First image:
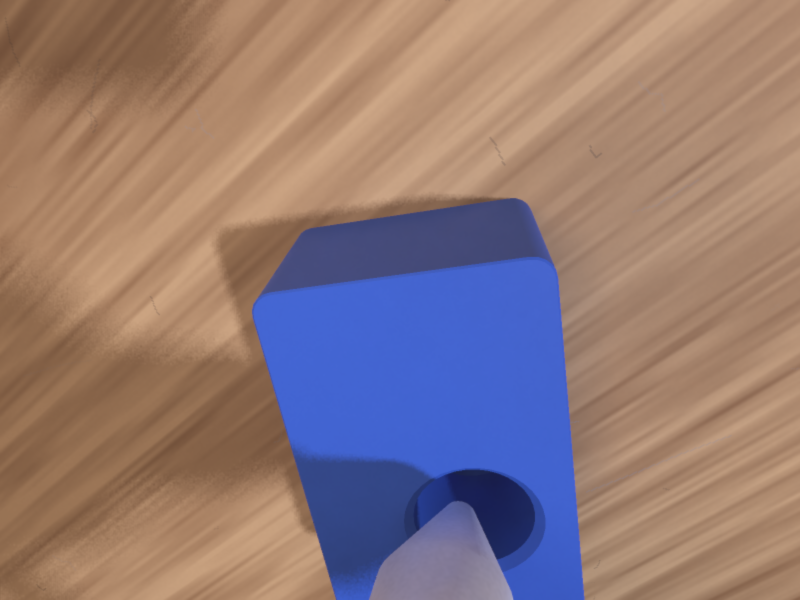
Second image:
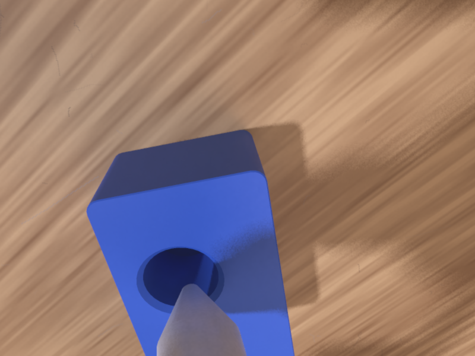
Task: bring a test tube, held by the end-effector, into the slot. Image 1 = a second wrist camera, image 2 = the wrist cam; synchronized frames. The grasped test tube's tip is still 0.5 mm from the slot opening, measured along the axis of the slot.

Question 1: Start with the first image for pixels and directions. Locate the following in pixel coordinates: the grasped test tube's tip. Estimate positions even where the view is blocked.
(460, 513)
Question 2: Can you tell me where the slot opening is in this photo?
(474, 524)
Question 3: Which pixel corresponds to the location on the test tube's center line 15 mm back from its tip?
(446, 583)
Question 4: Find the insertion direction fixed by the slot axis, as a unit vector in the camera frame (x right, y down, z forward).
[0.07, -0.41, 0.91]
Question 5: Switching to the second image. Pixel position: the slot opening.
(180, 282)
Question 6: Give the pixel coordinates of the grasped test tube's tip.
(190, 290)
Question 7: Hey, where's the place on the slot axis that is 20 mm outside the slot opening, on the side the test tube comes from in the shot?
(175, 343)
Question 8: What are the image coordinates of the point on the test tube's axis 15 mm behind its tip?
(198, 335)
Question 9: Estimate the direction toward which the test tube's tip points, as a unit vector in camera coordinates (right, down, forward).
[-0.23, -0.45, 0.86]
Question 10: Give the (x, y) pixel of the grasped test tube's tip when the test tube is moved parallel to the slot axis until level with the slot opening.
(190, 289)
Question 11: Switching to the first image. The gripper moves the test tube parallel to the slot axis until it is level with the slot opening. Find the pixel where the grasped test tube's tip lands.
(460, 511)
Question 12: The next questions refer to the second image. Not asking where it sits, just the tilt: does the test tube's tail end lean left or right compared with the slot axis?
right
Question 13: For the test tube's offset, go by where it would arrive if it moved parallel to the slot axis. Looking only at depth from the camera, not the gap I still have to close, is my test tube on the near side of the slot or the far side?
It's on the far side.
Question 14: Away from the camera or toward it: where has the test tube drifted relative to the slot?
Away from it
